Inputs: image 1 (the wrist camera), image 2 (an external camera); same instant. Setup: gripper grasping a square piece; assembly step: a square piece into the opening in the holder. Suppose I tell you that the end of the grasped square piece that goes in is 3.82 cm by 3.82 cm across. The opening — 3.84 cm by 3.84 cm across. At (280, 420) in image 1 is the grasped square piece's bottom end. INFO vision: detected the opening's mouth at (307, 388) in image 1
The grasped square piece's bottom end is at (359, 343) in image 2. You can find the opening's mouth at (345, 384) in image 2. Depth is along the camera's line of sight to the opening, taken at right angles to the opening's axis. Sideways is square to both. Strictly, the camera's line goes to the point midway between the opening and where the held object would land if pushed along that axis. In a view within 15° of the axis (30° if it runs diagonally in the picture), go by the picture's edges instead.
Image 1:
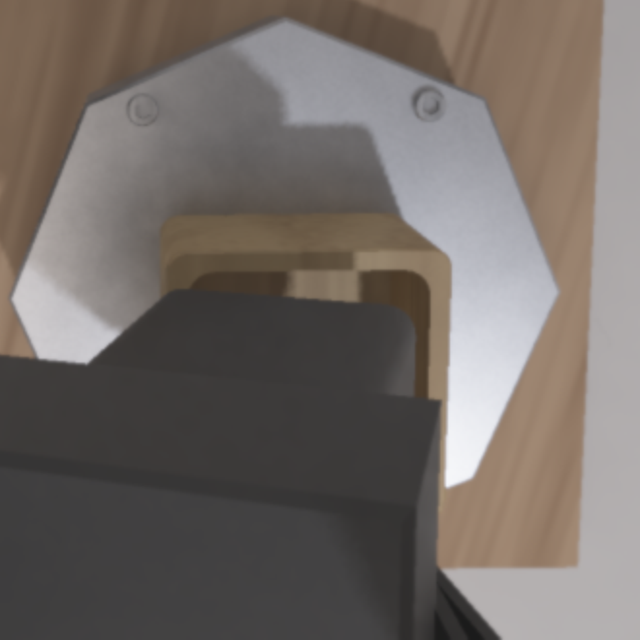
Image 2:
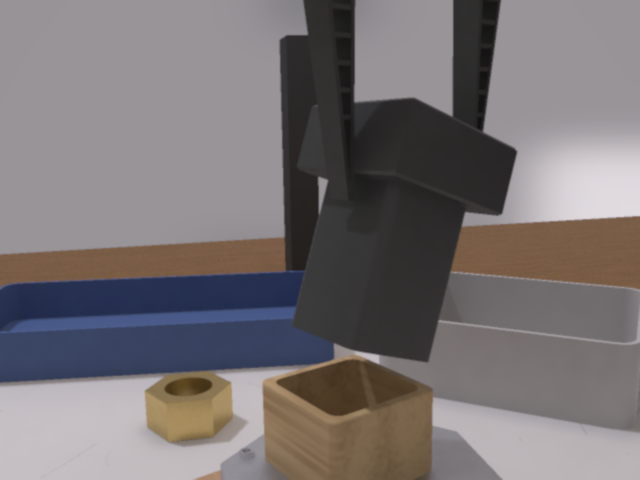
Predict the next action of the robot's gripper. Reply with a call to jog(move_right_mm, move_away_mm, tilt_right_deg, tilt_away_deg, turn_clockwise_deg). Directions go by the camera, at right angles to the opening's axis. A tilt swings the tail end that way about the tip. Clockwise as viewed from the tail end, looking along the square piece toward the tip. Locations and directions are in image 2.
jog(-4.7, -4.0, -14, -13, 0)
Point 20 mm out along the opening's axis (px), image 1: (329, 434)
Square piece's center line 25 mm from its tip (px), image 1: (240, 490)
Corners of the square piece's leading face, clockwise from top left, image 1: (156, 286), (416, 306), (409, 560), (159, 523)
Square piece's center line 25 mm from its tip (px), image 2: (375, 275)
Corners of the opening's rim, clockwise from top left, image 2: (271, 380), (354, 357), (423, 388), (335, 418)
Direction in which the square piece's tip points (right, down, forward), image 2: [-0.24, 0.97, -0.03]
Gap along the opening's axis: 14 mm
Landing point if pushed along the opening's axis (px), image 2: (359, 380)
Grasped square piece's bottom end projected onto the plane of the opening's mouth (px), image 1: (269, 389)
